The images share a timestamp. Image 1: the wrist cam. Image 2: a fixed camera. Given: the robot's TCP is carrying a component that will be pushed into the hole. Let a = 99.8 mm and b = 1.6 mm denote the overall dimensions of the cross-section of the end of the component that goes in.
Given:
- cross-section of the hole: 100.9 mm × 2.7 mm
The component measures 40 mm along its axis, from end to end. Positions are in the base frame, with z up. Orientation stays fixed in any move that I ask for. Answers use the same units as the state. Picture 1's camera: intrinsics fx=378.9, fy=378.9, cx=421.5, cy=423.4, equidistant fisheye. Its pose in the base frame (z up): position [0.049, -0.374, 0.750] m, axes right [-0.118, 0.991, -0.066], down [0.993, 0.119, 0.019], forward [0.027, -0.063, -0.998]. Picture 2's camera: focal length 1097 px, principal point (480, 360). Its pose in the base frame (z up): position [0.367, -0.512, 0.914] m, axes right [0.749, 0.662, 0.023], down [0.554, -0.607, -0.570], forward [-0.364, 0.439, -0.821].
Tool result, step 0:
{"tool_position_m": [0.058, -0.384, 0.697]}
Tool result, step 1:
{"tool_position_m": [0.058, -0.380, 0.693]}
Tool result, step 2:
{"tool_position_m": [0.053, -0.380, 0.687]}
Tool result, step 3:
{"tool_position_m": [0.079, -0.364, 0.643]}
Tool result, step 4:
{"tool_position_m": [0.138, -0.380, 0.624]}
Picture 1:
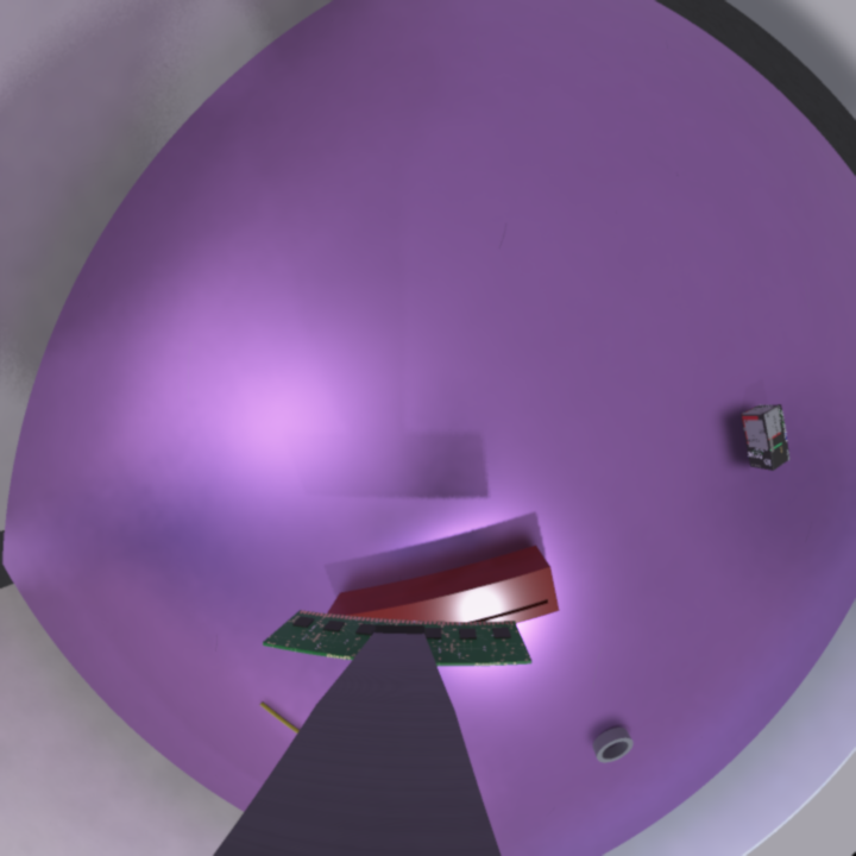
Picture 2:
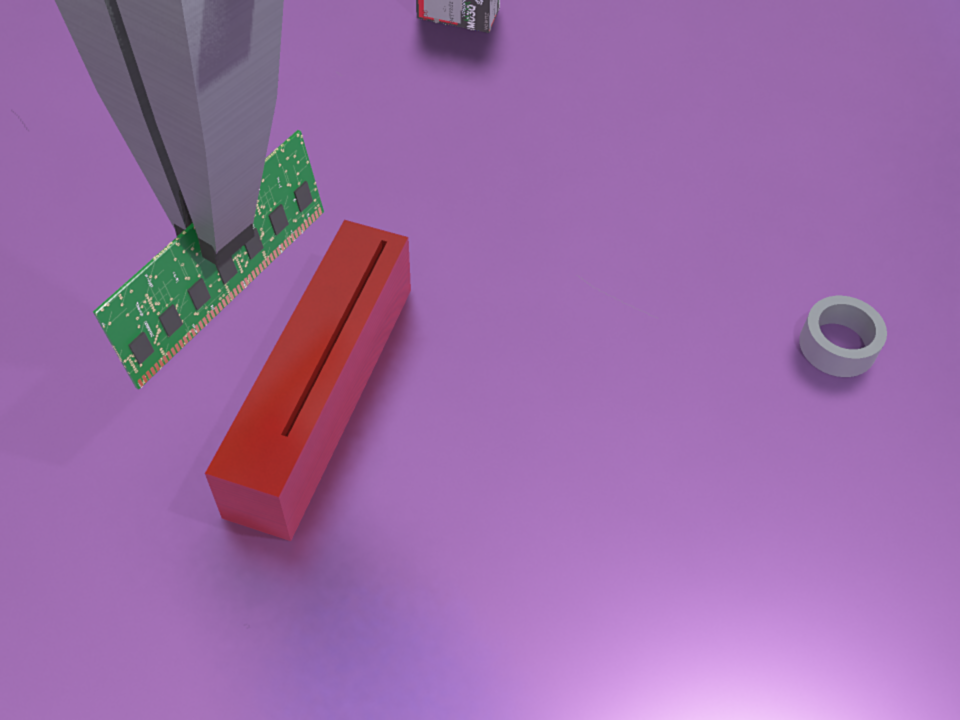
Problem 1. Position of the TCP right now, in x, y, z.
[0.138, -0.380, 0.624]
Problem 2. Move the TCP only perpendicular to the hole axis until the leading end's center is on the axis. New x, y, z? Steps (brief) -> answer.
Now at [0.138, -0.380, 0.624]
Move by [0.019, 0.029, 0.000]
x: 0.138 + 0.019 = 0.157
y: -0.380 + 0.029 = -0.351
z: 0.624 + 0.000 = 0.624
=> [0.157, -0.351, 0.624]
